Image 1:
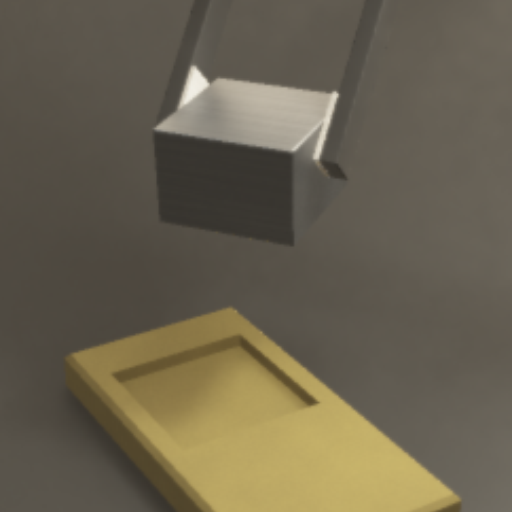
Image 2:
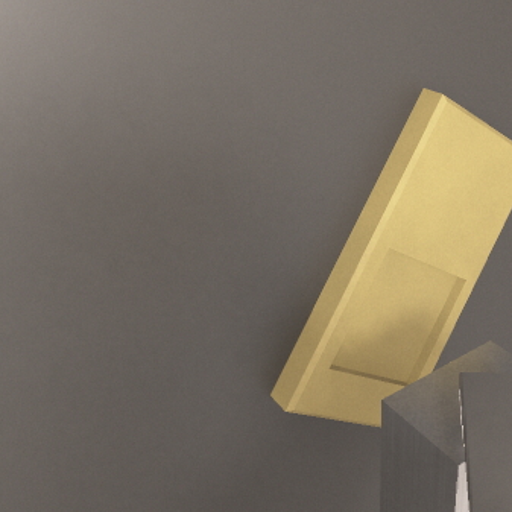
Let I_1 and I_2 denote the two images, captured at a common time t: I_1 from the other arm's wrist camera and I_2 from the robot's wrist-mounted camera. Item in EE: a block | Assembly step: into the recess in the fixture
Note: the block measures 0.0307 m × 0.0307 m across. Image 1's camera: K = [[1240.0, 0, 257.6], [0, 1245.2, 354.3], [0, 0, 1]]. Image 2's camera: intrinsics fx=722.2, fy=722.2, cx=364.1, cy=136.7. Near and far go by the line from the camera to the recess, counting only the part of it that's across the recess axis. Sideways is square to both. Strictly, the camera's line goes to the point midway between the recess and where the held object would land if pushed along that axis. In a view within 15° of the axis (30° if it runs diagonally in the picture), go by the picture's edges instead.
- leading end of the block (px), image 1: (255, 203)
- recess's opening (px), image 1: (213, 388)
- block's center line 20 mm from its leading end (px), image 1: (253, 116)
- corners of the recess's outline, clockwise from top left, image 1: (110, 373), (239, 334), (320, 403), (183, 450)
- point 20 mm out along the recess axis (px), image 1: (213, 308)
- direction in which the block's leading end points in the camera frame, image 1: [0.02, 0.84, 0.55]
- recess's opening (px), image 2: (401, 321)
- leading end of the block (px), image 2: (435, 427)
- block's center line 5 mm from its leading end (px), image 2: (452, 441)
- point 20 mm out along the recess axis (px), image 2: (453, 358)
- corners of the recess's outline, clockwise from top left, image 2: (389, 247), (466, 280), (413, 388), (329, 368)
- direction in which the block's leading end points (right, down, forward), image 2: [-0.62, -0.27, 0.74]
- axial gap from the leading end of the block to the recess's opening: 36.0 mm
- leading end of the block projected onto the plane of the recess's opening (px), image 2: (340, 346)
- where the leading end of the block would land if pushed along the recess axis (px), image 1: (253, 345)

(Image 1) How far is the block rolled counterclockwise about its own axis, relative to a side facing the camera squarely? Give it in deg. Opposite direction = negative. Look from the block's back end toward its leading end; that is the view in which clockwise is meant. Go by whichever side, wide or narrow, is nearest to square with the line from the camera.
-25

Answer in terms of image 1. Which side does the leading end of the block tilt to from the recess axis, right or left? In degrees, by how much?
right, 2 degrees

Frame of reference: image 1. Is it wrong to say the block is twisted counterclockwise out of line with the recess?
No

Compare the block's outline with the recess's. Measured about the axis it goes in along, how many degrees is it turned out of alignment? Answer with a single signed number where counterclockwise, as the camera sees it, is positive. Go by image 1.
+34 degrees

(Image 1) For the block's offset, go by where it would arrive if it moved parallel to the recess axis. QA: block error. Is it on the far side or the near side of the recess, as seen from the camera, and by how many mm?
Far side, 17.8 mm

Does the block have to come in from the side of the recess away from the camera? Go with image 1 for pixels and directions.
Yes

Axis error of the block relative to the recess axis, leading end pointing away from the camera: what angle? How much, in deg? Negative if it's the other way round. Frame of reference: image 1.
1
